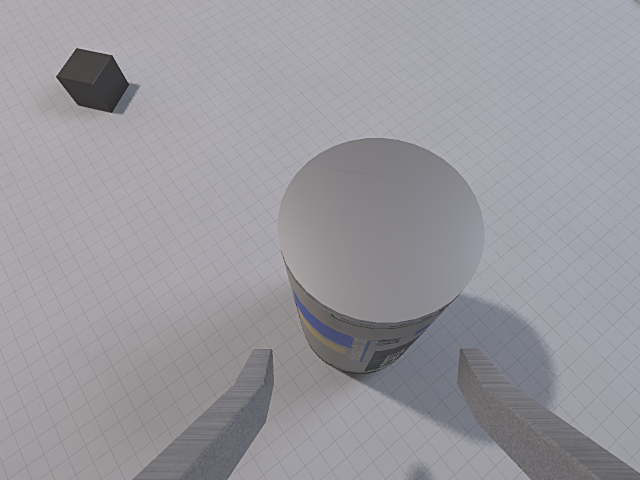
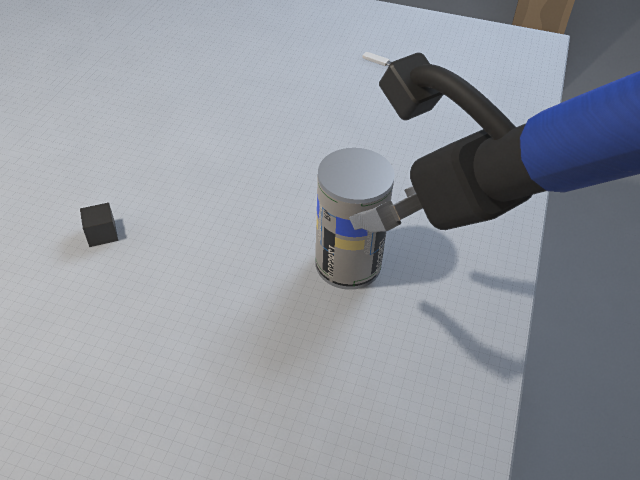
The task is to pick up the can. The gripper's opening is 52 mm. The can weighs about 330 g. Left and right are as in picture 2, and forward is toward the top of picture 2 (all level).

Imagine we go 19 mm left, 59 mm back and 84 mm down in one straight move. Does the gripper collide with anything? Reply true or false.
false
